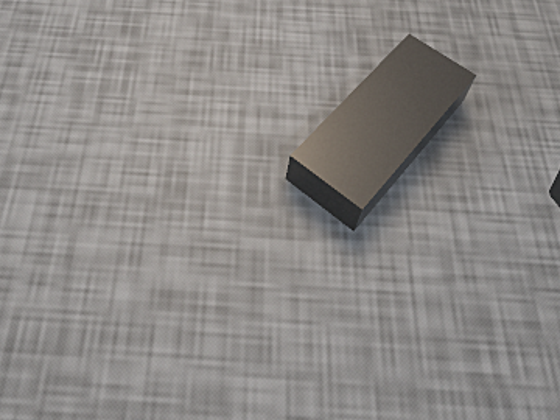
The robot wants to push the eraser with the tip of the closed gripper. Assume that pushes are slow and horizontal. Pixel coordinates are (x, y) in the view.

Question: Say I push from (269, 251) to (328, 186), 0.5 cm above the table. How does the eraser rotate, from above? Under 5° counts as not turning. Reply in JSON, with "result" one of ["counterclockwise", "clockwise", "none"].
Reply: {"result": "none"}
